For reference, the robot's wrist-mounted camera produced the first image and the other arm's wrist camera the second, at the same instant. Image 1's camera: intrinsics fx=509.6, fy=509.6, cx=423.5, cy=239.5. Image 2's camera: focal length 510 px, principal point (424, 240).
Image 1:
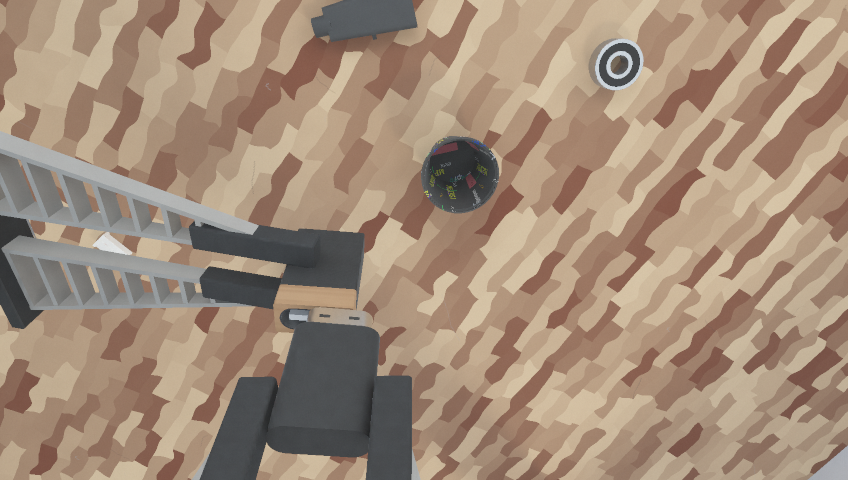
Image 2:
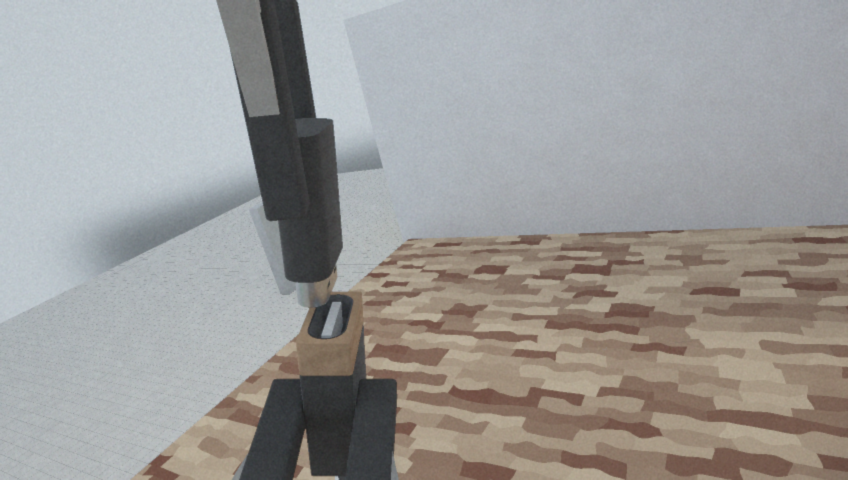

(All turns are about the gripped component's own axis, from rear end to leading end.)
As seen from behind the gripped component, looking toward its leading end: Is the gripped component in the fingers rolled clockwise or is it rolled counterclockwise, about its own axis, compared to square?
clockwise
